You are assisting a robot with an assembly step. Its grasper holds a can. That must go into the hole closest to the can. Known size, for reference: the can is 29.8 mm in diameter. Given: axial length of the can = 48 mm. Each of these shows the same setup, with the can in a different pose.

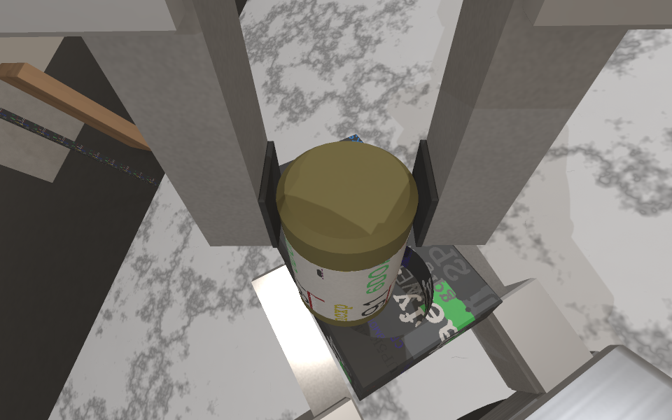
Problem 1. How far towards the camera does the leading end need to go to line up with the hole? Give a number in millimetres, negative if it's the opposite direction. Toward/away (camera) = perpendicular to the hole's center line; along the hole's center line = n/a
-4

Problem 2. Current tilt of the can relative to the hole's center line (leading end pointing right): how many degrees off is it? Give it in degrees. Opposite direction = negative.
0

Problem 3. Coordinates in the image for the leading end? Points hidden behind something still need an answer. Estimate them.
(345, 281)

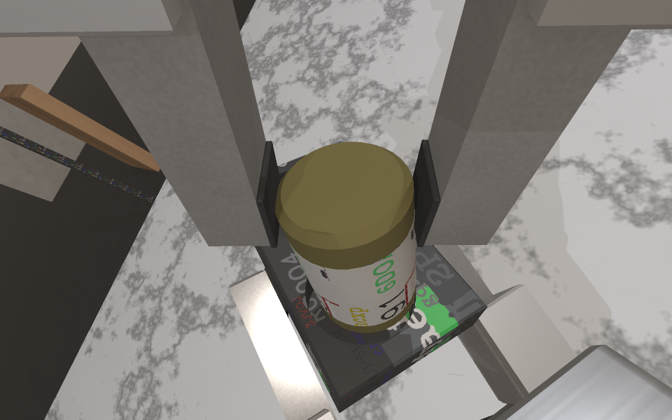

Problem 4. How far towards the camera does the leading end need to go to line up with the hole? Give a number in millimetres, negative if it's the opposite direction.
-1

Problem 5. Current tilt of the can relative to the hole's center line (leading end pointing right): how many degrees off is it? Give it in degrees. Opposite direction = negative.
10

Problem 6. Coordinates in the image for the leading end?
(367, 287)

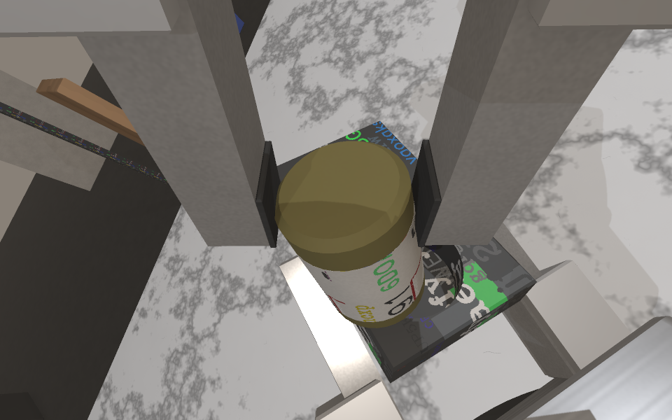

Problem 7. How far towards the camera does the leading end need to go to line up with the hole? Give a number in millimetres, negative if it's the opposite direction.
-9

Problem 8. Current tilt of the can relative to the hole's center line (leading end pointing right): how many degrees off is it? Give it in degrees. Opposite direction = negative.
10

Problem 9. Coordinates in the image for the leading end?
(376, 282)

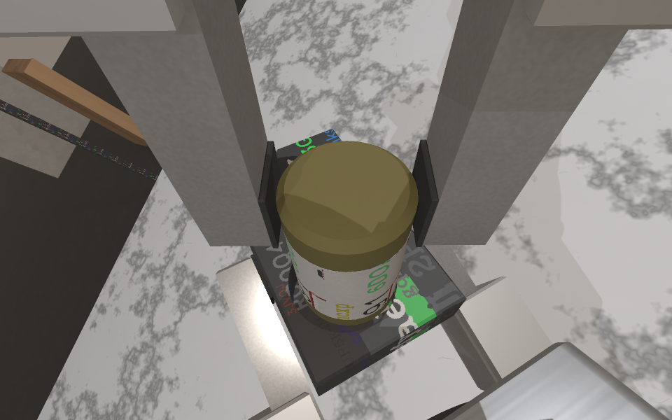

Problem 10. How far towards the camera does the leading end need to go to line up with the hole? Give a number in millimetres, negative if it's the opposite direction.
-2

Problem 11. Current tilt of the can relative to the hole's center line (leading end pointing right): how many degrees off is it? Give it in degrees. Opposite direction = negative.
1

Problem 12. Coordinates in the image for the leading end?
(347, 280)
